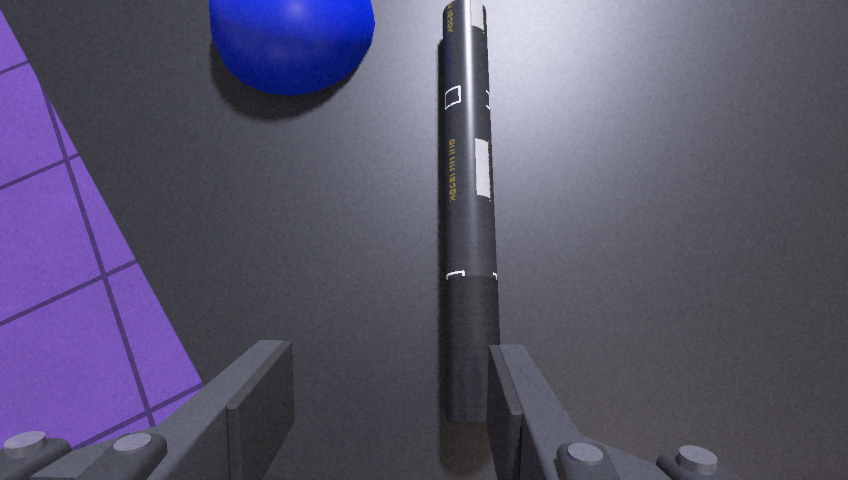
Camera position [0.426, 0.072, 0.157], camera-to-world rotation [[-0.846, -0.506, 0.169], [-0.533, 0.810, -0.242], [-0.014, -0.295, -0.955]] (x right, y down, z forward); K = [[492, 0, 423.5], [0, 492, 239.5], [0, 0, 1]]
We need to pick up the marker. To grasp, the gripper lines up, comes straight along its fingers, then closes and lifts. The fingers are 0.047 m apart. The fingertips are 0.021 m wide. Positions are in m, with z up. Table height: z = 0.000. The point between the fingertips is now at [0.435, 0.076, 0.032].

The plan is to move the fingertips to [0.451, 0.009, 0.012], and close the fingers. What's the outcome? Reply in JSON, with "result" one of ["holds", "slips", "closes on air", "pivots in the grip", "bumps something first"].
{"result": "holds"}

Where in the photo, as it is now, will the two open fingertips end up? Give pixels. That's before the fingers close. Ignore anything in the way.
[394, 173] and [541, 175]

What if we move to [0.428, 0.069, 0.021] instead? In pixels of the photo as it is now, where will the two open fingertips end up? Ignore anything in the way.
[340, 377] and [517, 380]

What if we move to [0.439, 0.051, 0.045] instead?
[329, 277] and [531, 280]

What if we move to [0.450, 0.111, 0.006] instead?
[200, 464] and [366, 468]
